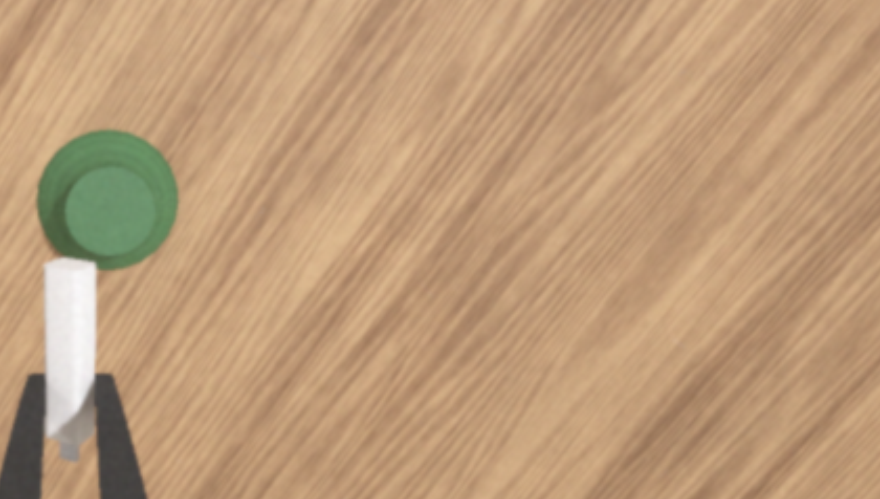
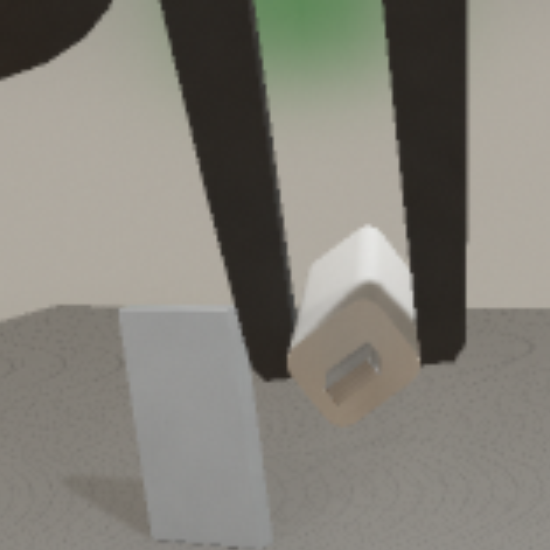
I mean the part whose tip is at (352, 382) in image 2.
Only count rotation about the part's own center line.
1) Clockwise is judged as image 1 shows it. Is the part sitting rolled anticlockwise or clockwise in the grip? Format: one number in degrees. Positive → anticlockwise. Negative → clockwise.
-31
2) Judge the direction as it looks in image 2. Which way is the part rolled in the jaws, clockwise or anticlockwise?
anticlockwise
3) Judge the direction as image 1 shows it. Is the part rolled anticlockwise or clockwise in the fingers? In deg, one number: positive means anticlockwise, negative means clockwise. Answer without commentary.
-31
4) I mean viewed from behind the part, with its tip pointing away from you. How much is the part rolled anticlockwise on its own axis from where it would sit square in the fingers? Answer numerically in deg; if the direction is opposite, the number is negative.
-31
